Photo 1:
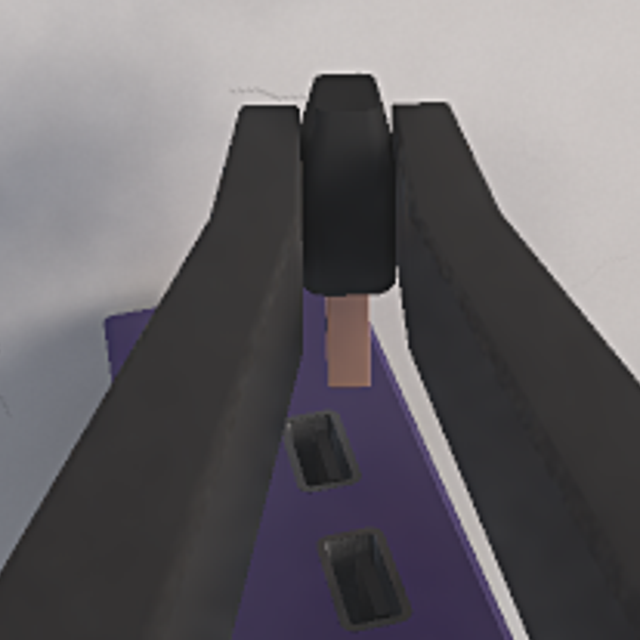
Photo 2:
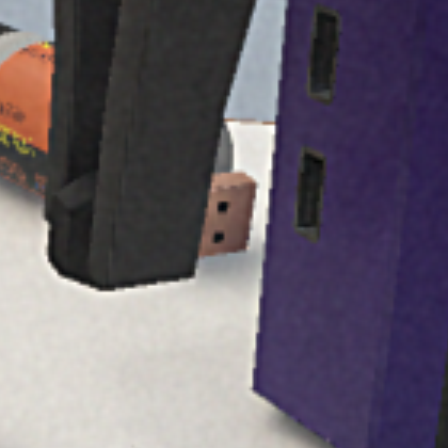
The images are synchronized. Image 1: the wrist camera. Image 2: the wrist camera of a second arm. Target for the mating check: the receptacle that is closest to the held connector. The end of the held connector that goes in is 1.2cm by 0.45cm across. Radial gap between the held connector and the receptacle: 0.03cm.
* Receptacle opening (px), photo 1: x=319, y=449
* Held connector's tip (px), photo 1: x=347, y=360
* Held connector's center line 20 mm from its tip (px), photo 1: x=346, y=194
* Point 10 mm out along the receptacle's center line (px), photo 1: x=311, y=371
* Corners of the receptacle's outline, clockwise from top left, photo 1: x=286, y=422, x=330, y=414, x=354, y=478, x=307, y=488
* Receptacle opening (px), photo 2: x=309, y=194
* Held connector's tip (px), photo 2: x=246, y=210
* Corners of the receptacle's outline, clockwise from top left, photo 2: x=304, y=150, x=323, y=159, x=315, y=237, x=296, y=227
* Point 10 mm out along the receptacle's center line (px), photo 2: x=256, y=201
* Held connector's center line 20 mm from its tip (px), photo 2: x=129, y=226
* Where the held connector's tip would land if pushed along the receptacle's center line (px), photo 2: x=291, y=204
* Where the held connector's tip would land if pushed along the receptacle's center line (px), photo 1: x=353, y=426
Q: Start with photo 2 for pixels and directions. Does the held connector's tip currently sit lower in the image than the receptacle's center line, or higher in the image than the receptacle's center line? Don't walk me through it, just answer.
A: Lower
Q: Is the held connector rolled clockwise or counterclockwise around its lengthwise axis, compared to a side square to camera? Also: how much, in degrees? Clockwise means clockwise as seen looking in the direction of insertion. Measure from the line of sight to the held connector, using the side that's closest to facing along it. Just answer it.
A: 32° clockwise
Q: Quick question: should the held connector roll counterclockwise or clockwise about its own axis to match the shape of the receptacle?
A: Counterclockwise
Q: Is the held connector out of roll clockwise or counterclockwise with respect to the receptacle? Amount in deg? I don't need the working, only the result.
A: 10° clockwise
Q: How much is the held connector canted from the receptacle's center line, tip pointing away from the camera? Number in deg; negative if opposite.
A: -5
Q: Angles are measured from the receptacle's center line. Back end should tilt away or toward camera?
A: toward
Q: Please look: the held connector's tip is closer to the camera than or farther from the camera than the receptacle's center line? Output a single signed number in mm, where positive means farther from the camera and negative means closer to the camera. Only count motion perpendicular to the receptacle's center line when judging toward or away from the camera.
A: 5.4
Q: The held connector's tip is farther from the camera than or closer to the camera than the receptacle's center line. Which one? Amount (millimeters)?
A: 5.4 mm farther
